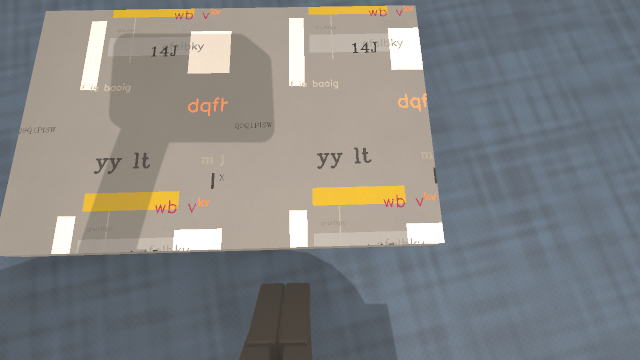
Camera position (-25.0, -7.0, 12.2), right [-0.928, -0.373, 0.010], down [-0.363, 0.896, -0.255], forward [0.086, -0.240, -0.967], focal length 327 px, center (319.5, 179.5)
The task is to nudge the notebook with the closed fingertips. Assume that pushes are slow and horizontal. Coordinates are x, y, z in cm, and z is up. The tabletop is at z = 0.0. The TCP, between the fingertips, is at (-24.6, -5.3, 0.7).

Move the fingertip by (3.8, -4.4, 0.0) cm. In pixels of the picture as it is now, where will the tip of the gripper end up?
(238, 152)

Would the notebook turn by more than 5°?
No.
